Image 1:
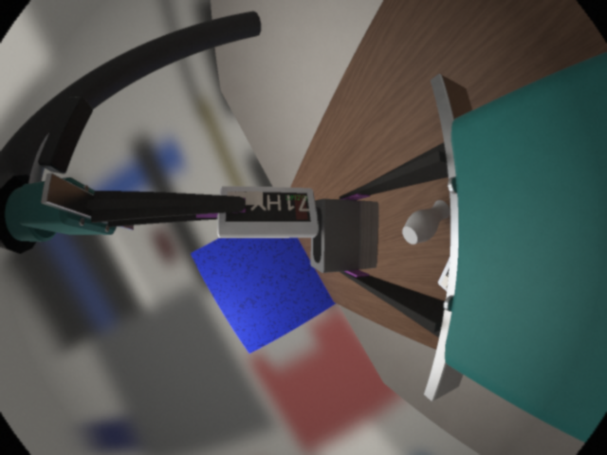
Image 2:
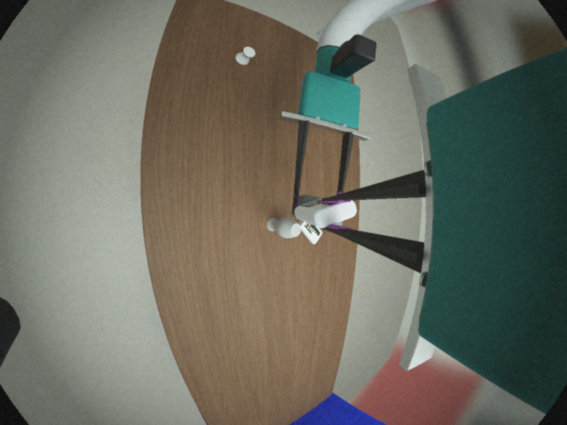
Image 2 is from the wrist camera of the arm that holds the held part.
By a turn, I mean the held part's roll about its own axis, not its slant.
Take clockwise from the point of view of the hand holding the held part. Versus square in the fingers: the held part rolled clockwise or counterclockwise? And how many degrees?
Counterclockwise, 17.6°
